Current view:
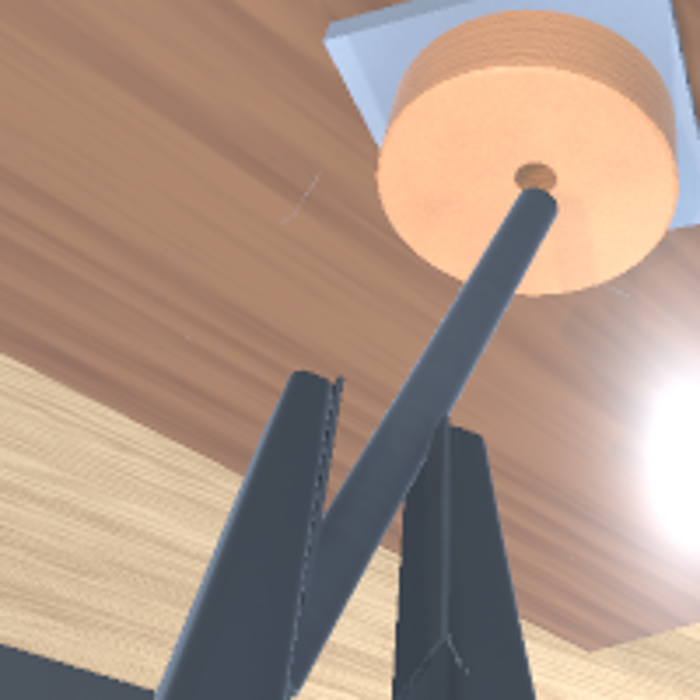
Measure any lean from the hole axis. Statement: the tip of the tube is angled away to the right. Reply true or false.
true
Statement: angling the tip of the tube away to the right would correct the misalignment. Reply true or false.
false
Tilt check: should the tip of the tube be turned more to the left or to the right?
left
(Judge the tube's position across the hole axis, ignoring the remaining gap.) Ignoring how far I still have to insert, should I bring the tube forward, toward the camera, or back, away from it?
I should bring it back.
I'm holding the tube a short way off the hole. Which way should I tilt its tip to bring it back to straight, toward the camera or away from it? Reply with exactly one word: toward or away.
toward
